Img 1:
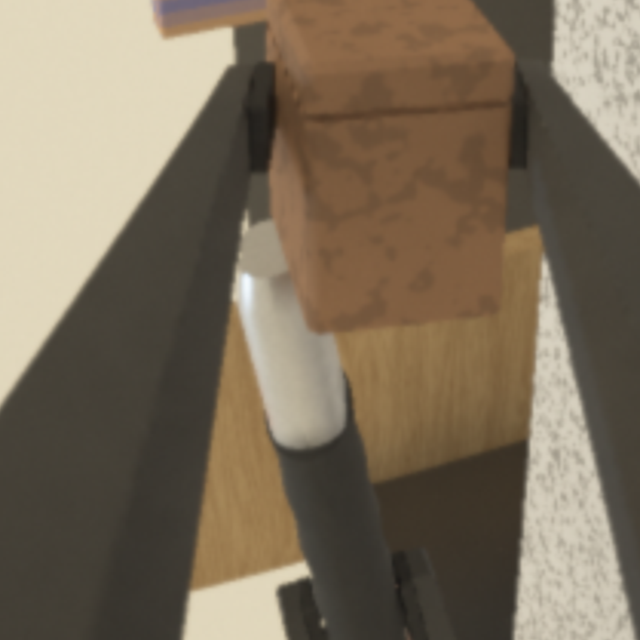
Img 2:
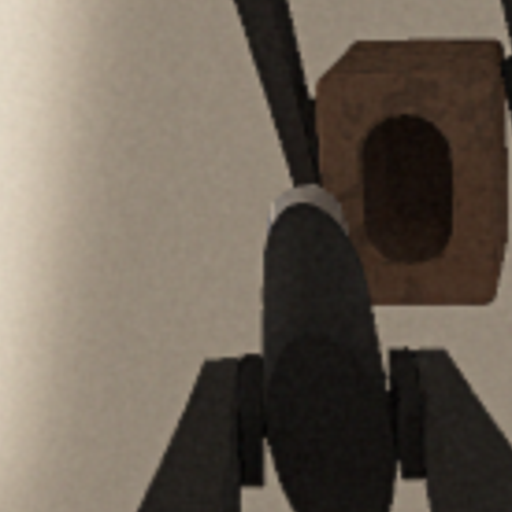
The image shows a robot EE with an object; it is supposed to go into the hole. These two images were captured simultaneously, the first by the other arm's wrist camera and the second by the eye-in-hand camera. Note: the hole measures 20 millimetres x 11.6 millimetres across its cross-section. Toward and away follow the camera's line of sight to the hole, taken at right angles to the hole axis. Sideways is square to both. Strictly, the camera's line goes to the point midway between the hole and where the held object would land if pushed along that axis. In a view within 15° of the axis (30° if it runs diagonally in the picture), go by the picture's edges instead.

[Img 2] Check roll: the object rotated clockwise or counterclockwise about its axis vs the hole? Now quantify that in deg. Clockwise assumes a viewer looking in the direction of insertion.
10° counterclockwise

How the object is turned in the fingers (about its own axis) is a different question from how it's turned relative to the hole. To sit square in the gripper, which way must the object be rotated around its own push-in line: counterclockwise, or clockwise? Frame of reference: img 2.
It must be rotated clockwise, by 10 degrees.

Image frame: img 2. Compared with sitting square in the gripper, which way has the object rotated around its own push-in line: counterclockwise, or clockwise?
It has rotated counterclockwise, by 10 degrees.

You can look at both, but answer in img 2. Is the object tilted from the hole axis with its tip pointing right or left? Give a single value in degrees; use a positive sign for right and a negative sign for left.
-9

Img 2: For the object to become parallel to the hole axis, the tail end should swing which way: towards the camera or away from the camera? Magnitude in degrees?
6° away

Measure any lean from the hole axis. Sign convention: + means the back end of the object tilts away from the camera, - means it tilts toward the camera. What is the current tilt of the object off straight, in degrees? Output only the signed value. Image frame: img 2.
-6

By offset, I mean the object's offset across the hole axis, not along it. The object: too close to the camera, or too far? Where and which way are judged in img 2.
Too far

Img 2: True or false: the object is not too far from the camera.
False
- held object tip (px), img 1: (269, 247)
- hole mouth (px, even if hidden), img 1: (379, 259)
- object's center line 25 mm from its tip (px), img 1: (308, 404)
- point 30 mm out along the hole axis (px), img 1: (376, 455)
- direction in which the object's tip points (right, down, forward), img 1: [-0.18, -0.90, -0.40]
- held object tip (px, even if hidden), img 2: (312, 245)
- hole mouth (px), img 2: (407, 191)
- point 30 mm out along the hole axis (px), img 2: (378, 251)
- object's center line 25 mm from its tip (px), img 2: (317, 297)
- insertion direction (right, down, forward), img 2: [0.22, -0.35, 0.91]
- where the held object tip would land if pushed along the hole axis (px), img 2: (313, 244)
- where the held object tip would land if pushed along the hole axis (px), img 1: (269, 241)
